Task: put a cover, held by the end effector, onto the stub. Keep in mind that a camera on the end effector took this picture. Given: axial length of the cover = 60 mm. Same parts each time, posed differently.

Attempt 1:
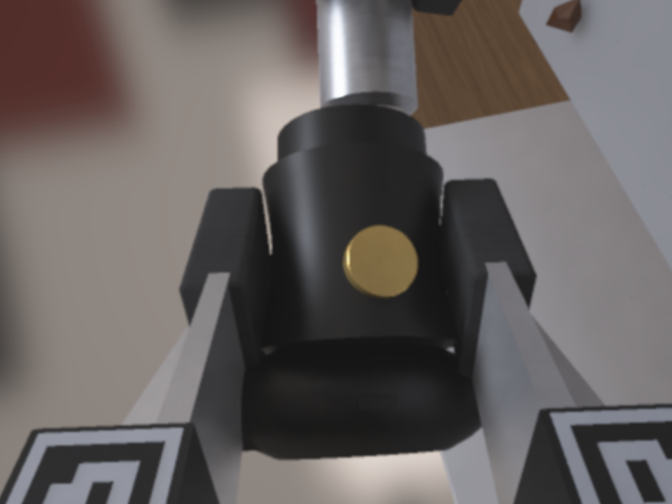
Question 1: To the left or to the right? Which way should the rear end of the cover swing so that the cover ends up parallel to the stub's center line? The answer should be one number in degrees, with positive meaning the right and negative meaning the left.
0
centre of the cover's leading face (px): (351,140)
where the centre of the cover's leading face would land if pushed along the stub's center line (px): (350,118)
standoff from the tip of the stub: 4.8 mm

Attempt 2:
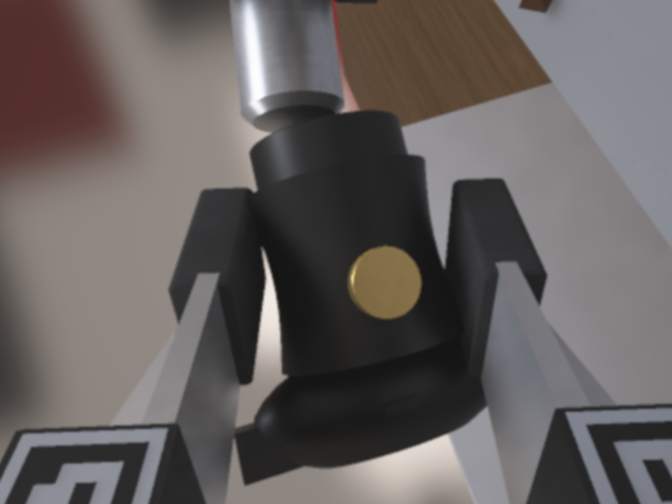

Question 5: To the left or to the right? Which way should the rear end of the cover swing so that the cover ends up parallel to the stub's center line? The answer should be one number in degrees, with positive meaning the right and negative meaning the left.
-6
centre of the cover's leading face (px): (324,138)
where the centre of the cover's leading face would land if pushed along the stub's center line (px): (322,121)
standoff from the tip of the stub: 3.5 mm

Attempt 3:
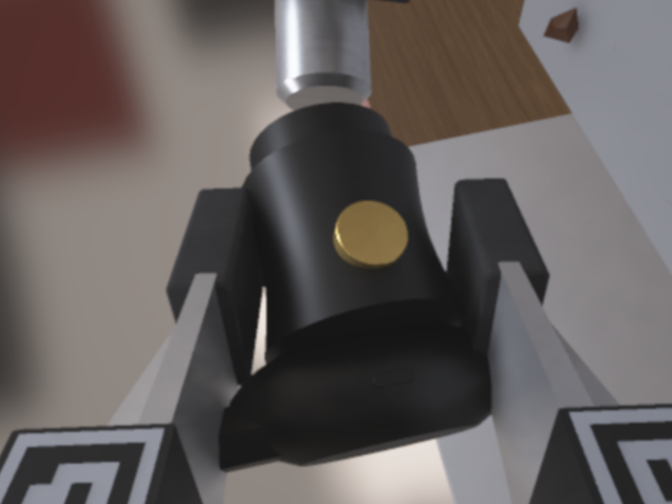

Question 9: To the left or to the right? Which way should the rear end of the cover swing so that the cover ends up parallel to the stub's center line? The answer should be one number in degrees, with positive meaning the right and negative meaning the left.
-10
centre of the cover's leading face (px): (321,149)
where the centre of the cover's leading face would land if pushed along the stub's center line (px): (319,104)
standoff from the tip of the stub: 10.3 mm

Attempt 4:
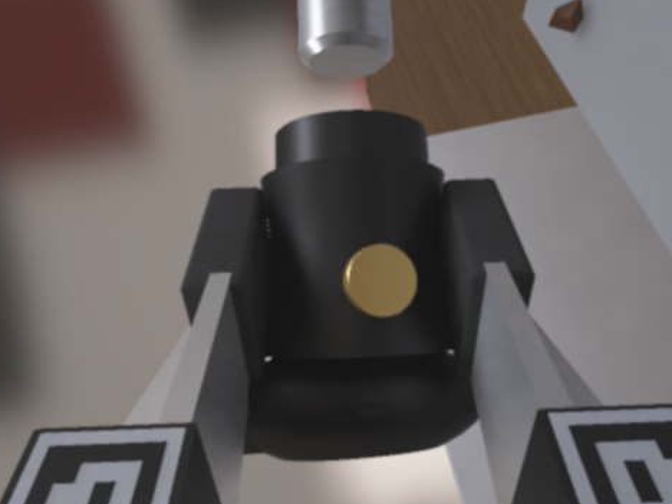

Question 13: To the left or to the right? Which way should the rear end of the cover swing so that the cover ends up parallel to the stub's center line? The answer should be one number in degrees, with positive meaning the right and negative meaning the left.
0
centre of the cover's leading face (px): (350,136)
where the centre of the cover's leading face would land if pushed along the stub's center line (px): (347,53)
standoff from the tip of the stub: 18.2 mm

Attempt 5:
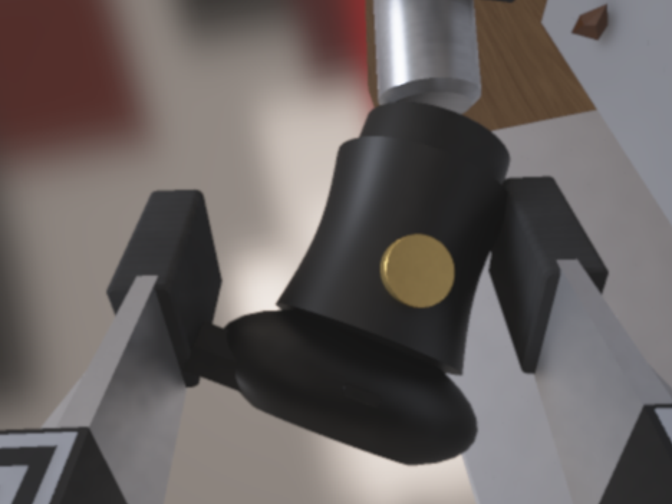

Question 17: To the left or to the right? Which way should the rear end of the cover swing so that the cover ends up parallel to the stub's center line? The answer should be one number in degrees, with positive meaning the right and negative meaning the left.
+21
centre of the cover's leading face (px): (436,142)
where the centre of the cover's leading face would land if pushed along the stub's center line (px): (434,114)
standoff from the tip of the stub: 6.1 mm

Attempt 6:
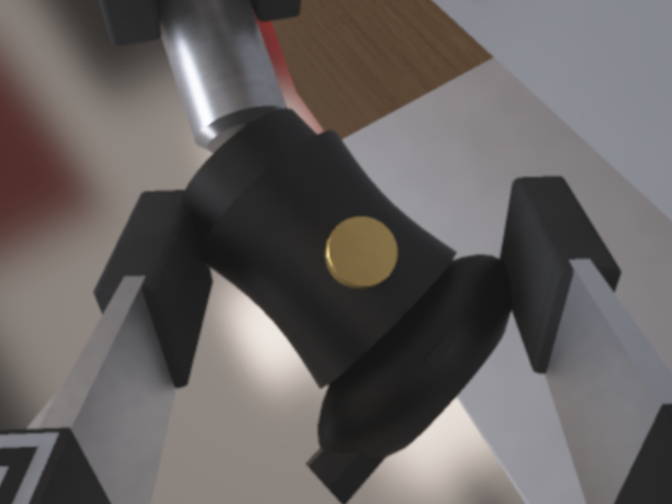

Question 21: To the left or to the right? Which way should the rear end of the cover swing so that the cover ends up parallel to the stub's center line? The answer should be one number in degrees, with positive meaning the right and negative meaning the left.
-25
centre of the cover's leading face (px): (239,164)
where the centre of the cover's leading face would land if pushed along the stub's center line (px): (229,135)
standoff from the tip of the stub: 6.4 mm

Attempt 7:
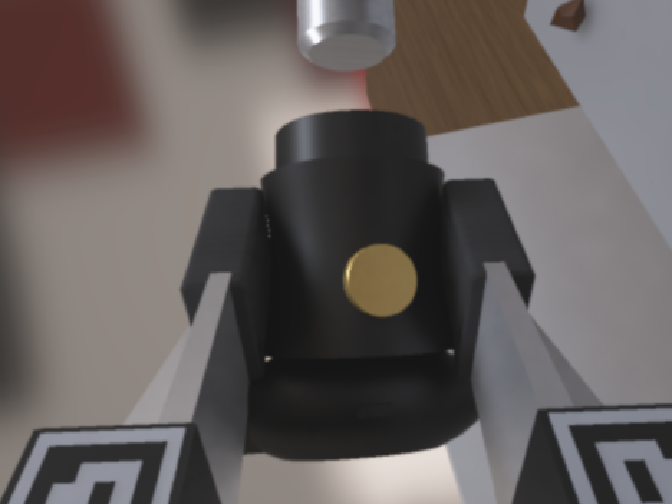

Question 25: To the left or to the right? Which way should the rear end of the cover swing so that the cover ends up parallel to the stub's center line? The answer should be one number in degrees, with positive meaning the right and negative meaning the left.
0
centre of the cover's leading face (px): (350,136)
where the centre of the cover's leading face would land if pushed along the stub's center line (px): (347,54)
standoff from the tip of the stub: 18.2 mm

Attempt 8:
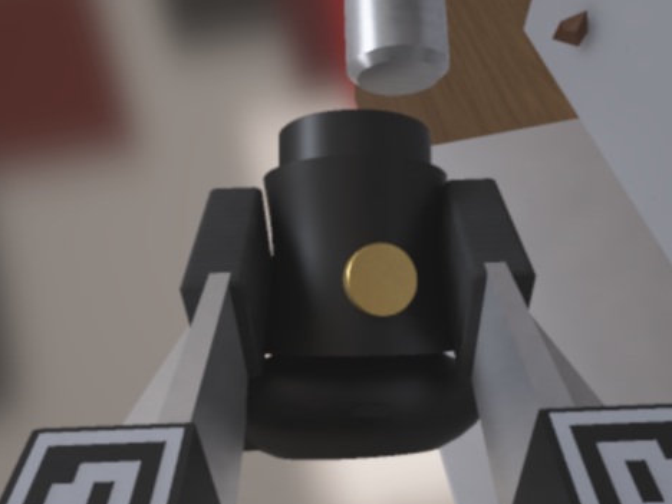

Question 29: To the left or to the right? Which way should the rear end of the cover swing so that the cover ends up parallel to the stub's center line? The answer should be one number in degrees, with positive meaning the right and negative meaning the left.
+1
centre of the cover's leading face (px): (354,136)
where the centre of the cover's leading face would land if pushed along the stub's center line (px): (352,89)
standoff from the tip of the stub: 10.2 mm
